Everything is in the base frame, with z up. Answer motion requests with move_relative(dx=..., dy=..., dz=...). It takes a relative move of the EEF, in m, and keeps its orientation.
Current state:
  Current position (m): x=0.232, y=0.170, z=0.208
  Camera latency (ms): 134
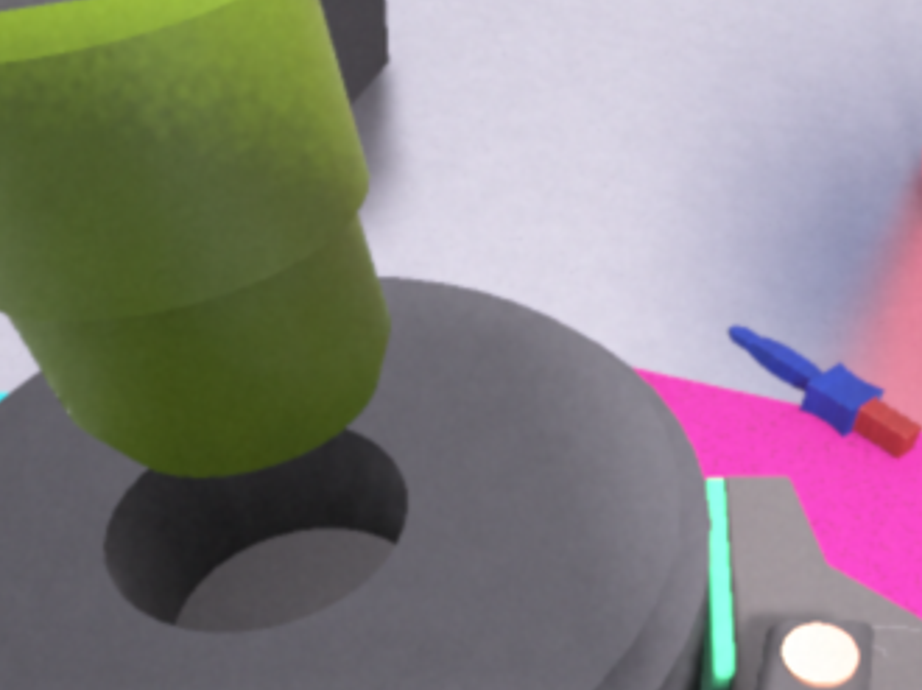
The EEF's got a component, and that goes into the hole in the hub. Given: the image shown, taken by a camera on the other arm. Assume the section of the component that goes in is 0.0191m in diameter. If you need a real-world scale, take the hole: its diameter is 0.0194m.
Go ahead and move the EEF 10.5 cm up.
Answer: move_relative(dx=0.000, dy=0.000, dz=0.105)
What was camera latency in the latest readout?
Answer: 134 ms
